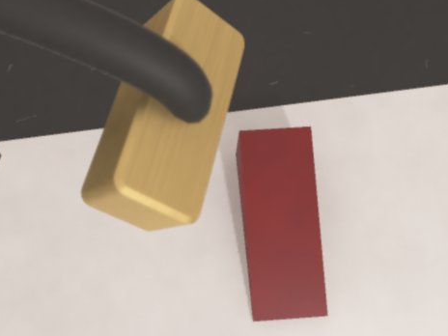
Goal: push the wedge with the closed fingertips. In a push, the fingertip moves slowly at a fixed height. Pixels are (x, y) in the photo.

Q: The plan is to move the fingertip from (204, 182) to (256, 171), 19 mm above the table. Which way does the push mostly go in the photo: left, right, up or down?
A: right

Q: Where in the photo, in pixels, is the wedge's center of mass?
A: (277, 201)

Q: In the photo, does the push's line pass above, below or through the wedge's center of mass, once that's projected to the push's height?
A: Above it

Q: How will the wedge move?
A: It slides, and turns clockwise by about 15° (seen from above).
